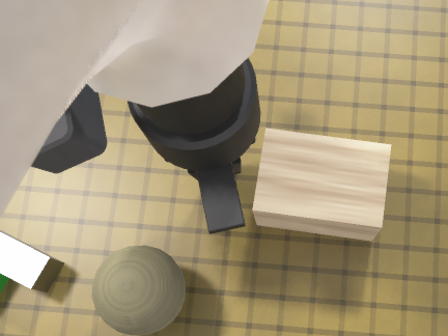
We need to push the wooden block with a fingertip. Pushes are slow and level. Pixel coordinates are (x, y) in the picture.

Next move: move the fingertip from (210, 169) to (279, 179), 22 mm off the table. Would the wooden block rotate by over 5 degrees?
No
